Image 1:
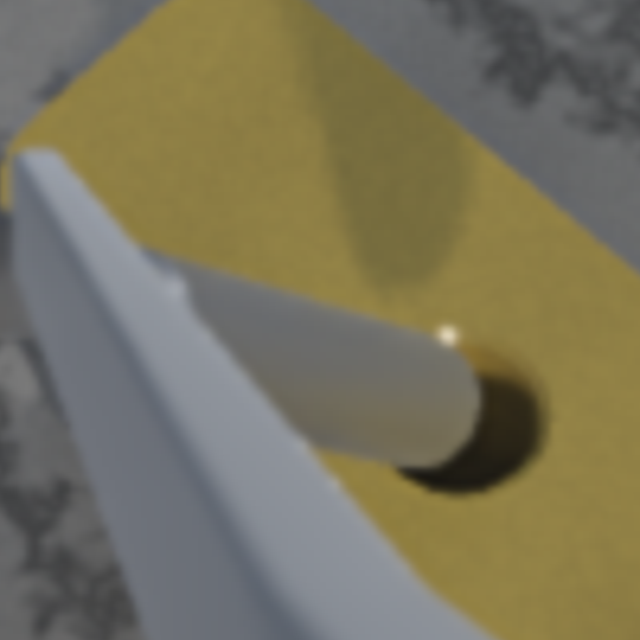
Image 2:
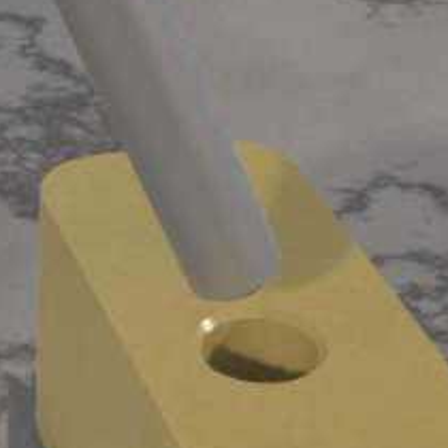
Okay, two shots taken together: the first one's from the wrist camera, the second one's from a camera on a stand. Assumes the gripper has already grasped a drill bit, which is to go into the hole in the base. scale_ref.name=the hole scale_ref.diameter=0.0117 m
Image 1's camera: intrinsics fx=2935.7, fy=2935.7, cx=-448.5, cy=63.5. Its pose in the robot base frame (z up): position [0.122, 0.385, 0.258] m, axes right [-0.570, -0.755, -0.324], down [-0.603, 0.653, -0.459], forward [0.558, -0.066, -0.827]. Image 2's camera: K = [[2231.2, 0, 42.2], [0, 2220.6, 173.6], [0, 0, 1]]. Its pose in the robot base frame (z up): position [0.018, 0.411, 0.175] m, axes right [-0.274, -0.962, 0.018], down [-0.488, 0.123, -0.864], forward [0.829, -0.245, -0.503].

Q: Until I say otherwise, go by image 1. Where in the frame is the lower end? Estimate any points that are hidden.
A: [418, 401]
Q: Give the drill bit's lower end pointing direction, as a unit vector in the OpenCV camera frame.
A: [0.63, 0.19, 0.75]
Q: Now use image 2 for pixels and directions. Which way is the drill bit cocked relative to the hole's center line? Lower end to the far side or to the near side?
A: far side
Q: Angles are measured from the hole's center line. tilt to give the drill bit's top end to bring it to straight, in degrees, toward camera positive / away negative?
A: -6°
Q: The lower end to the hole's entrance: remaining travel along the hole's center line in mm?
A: 9.0 mm
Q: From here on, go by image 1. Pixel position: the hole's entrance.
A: [454, 414]
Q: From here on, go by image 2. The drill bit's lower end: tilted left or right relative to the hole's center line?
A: right
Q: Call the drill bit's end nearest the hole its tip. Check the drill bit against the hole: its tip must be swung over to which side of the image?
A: Left
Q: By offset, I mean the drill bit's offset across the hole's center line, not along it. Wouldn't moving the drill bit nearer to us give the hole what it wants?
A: No
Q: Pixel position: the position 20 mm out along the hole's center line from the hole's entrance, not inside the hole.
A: [273, 170]
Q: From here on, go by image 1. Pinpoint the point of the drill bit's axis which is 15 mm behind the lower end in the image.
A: [325, 377]
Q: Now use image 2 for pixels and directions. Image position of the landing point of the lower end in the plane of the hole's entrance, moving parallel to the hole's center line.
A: [232, 351]
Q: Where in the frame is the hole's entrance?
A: [259, 344]
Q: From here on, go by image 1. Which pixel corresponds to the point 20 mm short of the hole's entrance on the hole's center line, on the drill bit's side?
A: [434, 306]
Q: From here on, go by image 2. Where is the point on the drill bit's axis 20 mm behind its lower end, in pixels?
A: [164, 113]
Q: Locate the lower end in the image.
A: [237, 275]
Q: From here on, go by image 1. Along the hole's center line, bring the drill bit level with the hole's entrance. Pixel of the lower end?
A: [428, 446]
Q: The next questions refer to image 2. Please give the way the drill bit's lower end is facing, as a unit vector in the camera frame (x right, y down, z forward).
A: [0.38, 0.77, 0.51]
